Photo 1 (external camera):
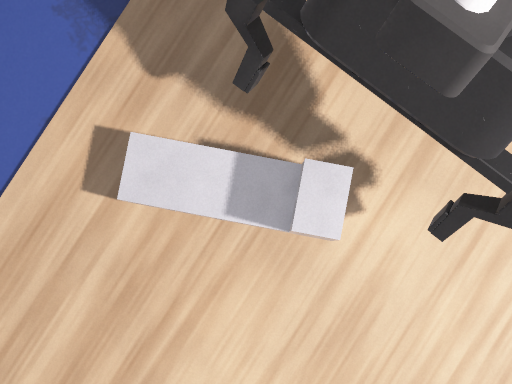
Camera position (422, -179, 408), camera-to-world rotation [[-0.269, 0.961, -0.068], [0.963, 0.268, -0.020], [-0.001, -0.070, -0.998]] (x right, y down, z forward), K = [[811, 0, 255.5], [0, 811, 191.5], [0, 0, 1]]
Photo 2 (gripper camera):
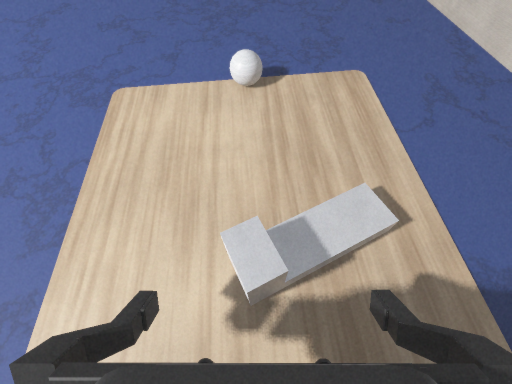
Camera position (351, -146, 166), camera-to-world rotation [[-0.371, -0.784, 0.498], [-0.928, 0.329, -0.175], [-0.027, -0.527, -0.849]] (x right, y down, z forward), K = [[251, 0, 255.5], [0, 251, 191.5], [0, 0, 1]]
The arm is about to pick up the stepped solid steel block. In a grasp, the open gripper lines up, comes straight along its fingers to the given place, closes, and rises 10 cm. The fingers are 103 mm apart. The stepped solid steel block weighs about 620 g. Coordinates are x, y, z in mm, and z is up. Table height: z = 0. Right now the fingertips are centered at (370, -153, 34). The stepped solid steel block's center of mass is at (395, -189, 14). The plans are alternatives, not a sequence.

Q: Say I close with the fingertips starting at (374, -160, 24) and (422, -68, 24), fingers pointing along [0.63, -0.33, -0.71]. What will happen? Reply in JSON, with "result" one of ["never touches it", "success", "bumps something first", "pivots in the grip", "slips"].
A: {"result": "bumps something first"}

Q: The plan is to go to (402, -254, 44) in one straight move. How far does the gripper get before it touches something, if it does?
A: About 40 mm

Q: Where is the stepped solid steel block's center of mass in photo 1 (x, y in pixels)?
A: (253, 190)

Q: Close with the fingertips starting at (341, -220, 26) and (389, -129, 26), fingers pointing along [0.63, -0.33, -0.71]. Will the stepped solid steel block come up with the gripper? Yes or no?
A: No

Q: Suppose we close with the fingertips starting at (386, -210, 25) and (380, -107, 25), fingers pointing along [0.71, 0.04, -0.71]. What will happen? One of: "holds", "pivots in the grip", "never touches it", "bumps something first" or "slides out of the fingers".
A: holds

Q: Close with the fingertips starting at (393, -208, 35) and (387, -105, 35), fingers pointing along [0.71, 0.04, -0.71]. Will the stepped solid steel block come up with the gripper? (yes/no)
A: yes
